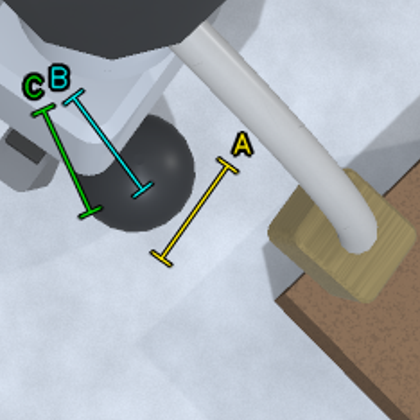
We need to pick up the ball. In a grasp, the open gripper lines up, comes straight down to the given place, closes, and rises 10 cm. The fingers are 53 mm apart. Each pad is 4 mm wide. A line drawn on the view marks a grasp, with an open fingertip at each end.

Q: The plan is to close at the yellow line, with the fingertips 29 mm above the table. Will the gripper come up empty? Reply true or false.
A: true
